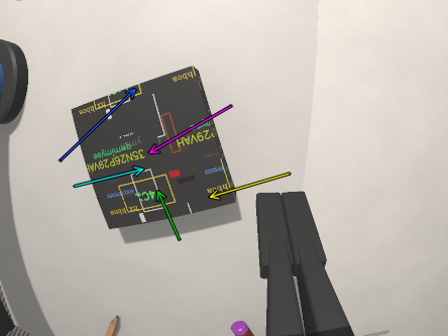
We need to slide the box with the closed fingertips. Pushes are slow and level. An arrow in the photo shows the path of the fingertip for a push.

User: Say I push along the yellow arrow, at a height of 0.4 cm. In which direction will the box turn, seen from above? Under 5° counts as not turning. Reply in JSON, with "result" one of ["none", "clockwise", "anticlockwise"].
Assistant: {"result": "clockwise"}
